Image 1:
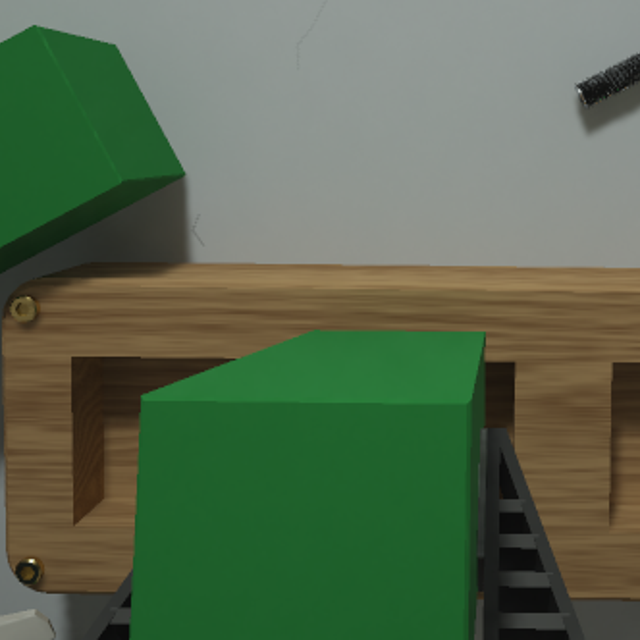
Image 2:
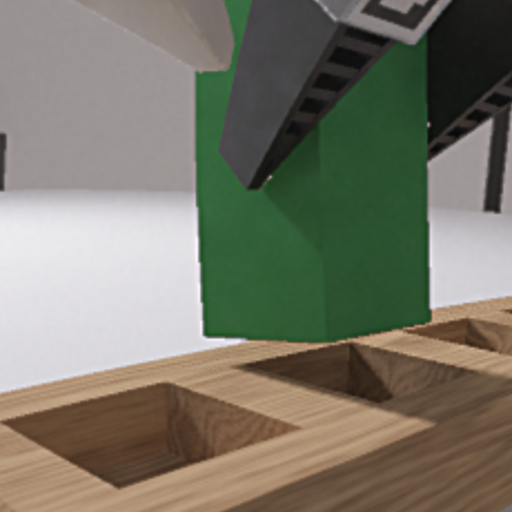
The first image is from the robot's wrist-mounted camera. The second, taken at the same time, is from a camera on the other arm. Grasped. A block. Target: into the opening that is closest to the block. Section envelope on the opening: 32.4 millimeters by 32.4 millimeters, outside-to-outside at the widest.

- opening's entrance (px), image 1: (427, 446)
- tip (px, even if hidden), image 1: (398, 418)
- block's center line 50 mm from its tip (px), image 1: (349, 493)
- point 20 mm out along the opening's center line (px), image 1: (417, 489)
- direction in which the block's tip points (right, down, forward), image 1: [0.00, 0.09, 1.00]
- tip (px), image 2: (318, 330)
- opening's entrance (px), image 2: (362, 367)
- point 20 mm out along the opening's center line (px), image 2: (369, 262)
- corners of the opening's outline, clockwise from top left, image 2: (241, 364), (350, 341), (478, 371), (378, 403)
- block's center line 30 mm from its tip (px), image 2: (312, 170)
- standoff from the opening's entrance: 0.0065 m
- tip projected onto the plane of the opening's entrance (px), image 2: (316, 363)
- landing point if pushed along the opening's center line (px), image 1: (402, 406)

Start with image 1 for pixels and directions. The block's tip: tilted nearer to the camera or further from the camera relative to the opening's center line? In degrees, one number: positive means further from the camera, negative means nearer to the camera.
7.7

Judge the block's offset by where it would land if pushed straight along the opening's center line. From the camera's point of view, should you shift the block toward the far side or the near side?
The far side

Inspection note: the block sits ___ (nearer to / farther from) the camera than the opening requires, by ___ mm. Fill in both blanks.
Nearer to, 5.8 mm

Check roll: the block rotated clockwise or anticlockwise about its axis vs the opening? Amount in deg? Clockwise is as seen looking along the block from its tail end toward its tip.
0.0°
